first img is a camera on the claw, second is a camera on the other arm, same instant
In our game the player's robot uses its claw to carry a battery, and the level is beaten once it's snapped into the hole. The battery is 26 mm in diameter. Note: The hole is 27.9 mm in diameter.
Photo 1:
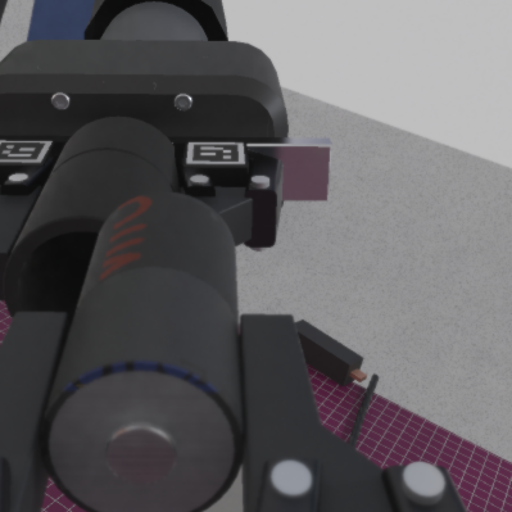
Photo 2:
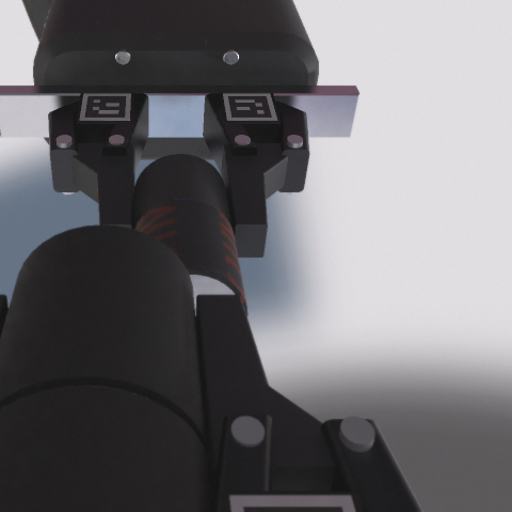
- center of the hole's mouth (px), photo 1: x=86, y=292
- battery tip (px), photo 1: x=166, y=254
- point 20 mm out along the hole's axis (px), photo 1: x=69, y=352
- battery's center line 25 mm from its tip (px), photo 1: x=156, y=333
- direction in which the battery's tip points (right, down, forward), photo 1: [0.01, -0.32, 0.95]
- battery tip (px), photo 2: x=188, y=317
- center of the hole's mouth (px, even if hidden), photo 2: x=104, y=297
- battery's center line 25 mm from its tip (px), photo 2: x=183, y=246
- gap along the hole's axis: 10.4 mm
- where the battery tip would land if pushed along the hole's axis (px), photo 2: x=190, y=353
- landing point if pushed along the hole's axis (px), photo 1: x=169, y=228

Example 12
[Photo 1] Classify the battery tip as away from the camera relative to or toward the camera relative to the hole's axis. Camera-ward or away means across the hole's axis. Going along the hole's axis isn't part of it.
toward

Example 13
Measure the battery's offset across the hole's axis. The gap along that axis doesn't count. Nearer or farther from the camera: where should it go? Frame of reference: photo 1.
farther
